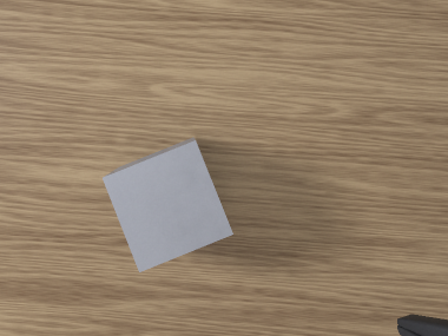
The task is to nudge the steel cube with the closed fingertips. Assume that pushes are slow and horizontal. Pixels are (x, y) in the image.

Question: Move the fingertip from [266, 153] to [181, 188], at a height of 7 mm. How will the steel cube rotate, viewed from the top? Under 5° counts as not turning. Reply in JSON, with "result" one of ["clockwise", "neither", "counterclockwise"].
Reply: {"result": "neither"}
